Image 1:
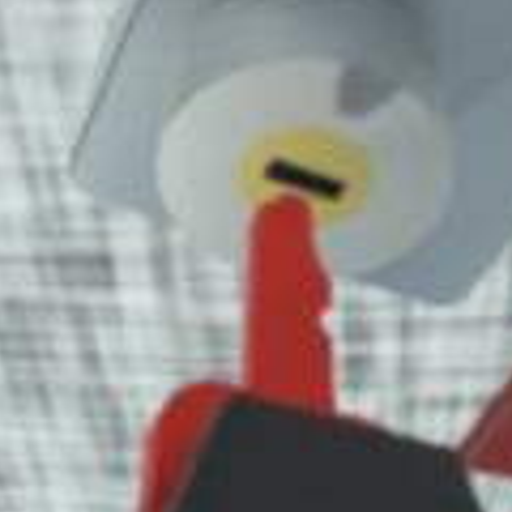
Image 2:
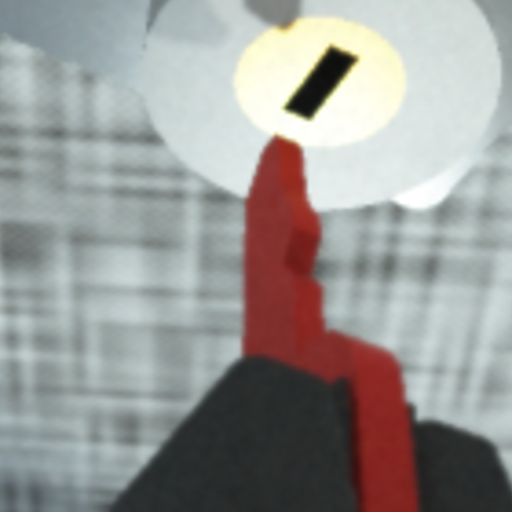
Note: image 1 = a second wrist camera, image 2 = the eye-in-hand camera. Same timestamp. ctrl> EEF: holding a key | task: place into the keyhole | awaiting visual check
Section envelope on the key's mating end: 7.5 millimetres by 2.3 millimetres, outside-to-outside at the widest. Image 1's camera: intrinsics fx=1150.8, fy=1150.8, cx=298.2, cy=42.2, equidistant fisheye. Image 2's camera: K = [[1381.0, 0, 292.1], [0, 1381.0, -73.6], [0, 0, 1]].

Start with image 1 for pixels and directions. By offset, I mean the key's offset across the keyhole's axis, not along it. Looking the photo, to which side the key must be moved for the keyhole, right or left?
Right

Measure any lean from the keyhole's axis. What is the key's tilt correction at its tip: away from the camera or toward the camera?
The tip needs 2° away from the camera.

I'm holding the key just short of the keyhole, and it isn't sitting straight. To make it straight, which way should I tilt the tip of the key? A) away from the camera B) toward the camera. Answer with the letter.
A

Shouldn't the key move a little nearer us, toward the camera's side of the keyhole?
No

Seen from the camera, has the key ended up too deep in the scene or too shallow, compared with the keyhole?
Too shallow
